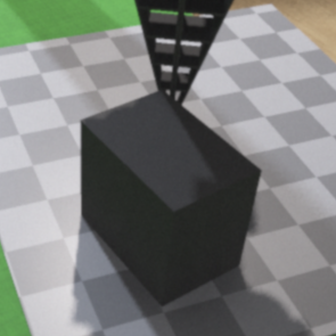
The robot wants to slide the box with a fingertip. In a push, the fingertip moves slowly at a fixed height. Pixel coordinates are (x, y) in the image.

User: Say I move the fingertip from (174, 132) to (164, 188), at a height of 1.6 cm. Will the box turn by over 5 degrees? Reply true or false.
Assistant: true
